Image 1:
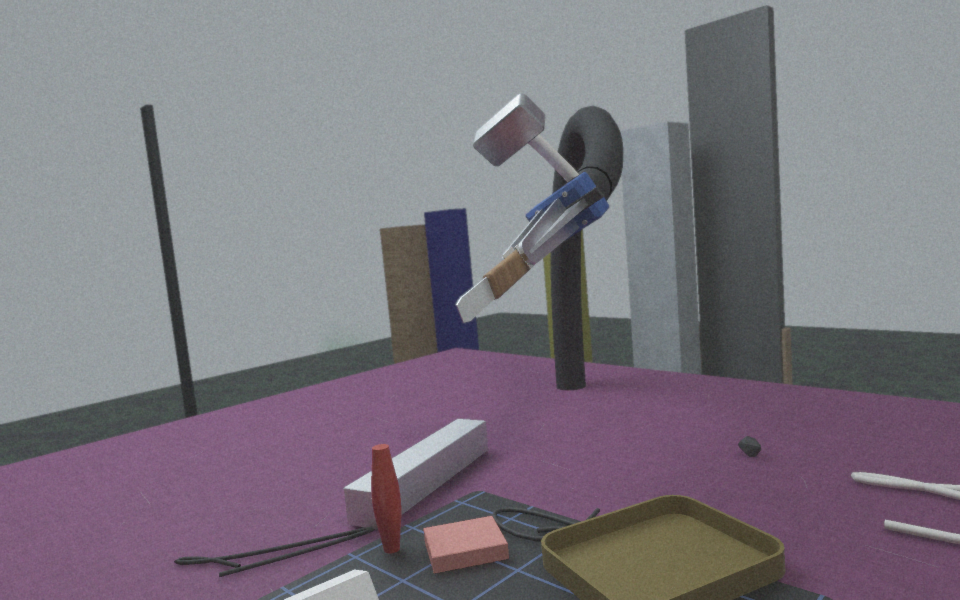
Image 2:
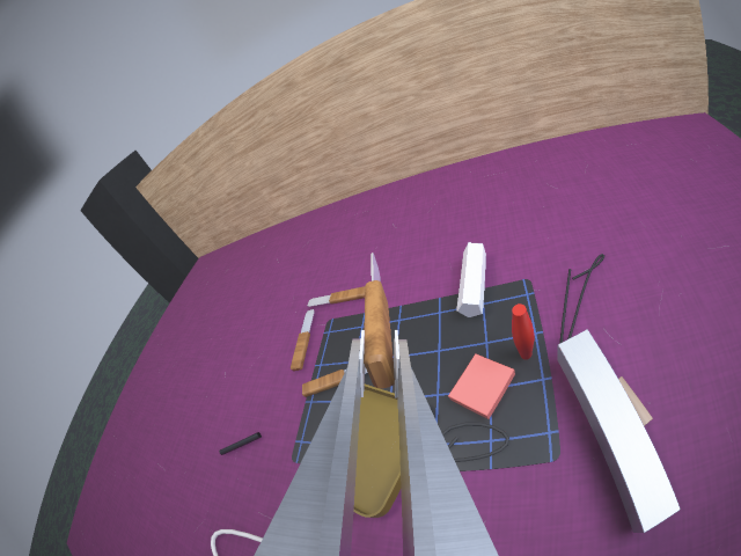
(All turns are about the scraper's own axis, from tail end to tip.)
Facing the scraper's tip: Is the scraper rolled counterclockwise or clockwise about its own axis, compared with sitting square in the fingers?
clockwise

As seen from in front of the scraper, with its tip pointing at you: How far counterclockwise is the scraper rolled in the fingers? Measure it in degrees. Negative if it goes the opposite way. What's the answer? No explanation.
-16

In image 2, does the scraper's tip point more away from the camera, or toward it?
away

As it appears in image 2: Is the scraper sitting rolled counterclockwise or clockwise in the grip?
counterclockwise

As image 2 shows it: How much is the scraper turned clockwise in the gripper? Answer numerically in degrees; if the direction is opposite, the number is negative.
-16
